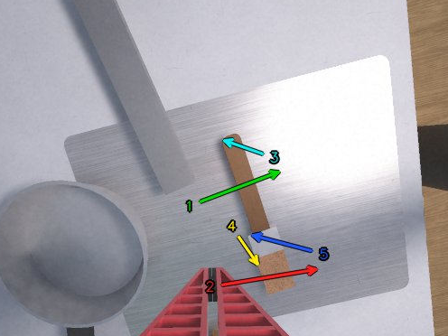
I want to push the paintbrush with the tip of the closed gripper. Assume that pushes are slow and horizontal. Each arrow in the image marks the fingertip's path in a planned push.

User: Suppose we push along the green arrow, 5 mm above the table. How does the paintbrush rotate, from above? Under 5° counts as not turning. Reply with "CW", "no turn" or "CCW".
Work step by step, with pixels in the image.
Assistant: The push goes from [200, 201] to [278, 172].
In the image, it goes mostly right.
The center of mass is at [259, 225].
The push's line passes above the center of mass.
Pushing right, above the center of mass, turns it clockwise.
Answer: CW
